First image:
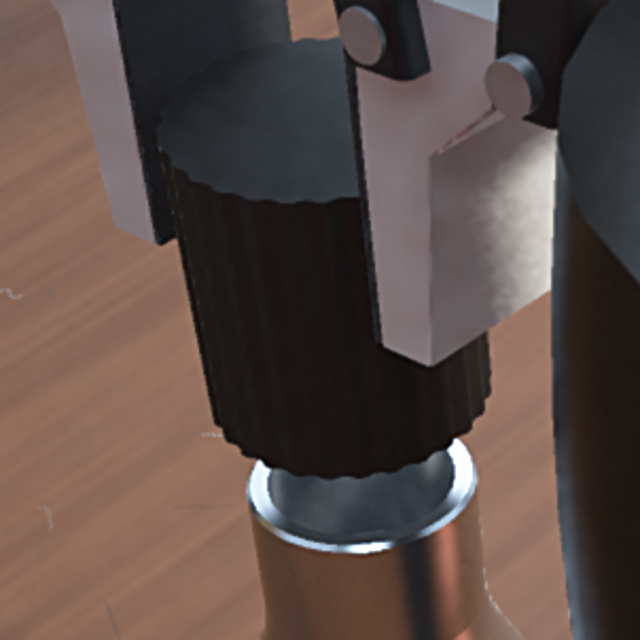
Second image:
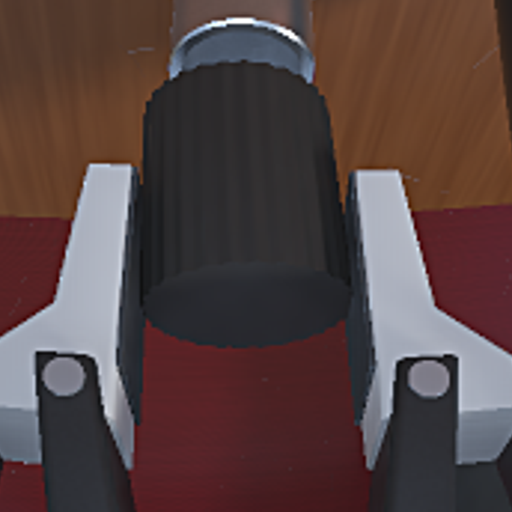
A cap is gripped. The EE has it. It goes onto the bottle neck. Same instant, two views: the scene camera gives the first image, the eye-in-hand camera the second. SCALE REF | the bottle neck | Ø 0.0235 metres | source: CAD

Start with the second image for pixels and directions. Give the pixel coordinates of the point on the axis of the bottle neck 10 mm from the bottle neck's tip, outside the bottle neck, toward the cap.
(242, 122)
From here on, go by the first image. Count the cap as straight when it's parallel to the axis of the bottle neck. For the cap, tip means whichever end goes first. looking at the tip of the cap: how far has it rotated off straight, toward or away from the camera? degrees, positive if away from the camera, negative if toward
+4°
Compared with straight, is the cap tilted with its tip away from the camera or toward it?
It's tilted with its tip away from the camera.
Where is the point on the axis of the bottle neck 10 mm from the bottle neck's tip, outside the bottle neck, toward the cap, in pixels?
(351, 396)
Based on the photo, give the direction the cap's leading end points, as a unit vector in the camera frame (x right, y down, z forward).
[-0.02, 0.72, 0.70]
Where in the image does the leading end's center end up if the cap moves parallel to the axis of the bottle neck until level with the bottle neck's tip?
(362, 469)
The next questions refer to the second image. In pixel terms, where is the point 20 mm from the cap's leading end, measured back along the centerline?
(243, 236)
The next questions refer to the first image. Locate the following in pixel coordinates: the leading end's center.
(351, 388)
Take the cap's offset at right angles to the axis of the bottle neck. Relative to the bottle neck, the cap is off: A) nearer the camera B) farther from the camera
B
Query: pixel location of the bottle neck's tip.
(361, 476)
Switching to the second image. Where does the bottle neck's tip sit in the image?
(242, 74)
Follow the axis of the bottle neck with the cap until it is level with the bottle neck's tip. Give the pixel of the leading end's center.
(237, 70)
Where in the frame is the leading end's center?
(236, 119)
